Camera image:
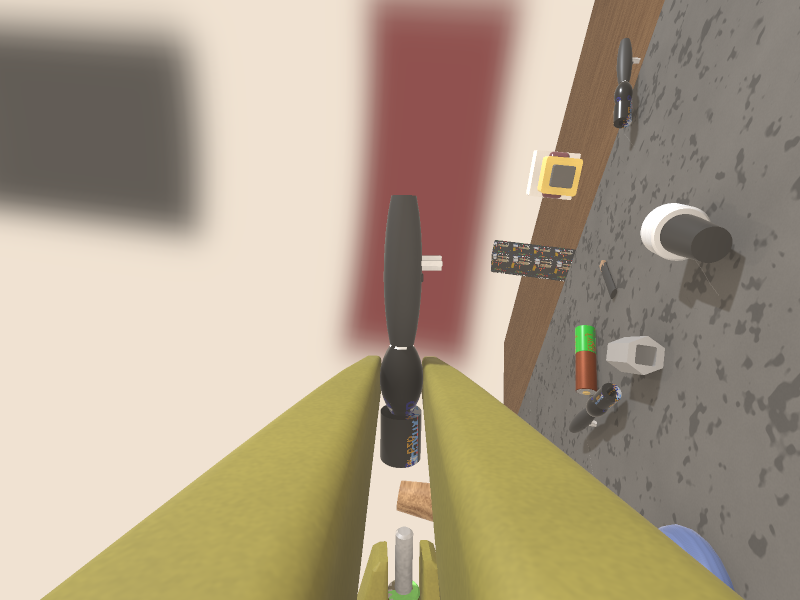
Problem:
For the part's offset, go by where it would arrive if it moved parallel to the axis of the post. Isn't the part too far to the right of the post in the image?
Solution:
No

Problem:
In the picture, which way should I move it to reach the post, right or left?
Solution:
right

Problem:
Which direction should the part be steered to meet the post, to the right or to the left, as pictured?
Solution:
It should be steered to the right.
